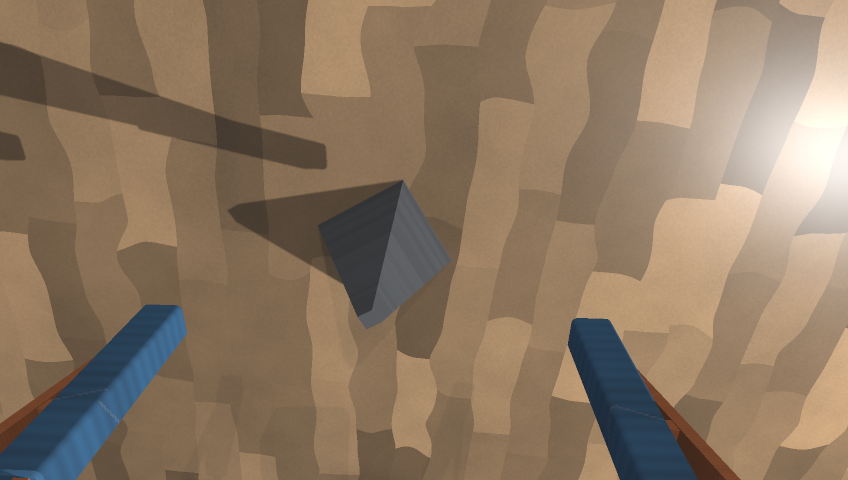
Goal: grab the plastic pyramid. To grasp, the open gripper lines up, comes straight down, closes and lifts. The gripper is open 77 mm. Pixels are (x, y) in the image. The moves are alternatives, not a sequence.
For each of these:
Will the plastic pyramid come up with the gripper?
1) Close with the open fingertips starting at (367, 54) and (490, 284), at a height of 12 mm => No.
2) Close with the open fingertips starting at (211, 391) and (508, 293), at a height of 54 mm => No.
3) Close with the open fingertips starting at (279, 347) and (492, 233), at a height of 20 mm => Yes.
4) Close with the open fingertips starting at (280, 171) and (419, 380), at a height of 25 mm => Yes.
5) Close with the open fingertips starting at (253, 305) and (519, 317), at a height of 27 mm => No.
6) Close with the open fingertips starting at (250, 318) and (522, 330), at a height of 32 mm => No.
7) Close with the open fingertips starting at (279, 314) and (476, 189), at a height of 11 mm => Yes.
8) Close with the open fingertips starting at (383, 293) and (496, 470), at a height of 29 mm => No.
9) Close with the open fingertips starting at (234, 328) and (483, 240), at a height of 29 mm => Yes.
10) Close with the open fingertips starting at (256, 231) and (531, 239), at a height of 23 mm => No.
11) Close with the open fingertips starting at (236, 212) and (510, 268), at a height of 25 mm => No.
